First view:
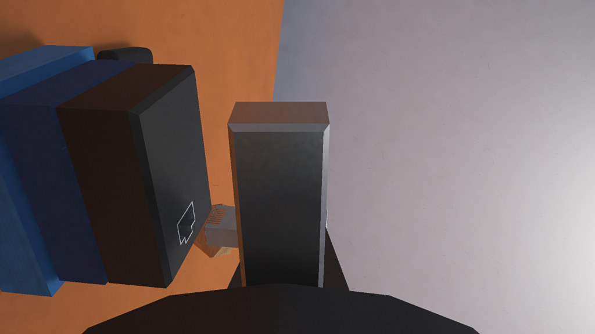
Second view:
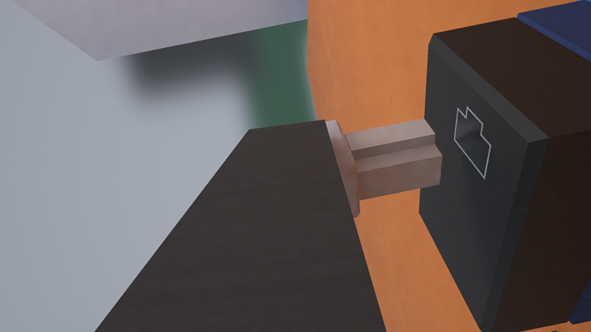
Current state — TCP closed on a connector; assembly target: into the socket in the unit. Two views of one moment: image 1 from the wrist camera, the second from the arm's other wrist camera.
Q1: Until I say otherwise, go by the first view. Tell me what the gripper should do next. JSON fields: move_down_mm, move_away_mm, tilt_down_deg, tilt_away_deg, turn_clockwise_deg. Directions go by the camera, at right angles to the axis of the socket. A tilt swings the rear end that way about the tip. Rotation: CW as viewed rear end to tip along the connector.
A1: {"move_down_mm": -0.1, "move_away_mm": 0.0, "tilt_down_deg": 0, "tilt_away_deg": 0, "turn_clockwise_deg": 0}
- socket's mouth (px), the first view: (186, 222)
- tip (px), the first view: (211, 224)
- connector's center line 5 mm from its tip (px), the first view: (227, 225)
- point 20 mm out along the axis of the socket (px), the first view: (250, 227)
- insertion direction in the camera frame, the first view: [-0.99, -0.06, 0.11]
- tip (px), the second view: (429, 150)
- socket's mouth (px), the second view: (470, 142)
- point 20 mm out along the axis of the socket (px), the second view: (364, 163)
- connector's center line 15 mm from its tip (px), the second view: (349, 166)
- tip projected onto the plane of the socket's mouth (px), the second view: (471, 142)
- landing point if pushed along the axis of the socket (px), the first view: (186, 222)
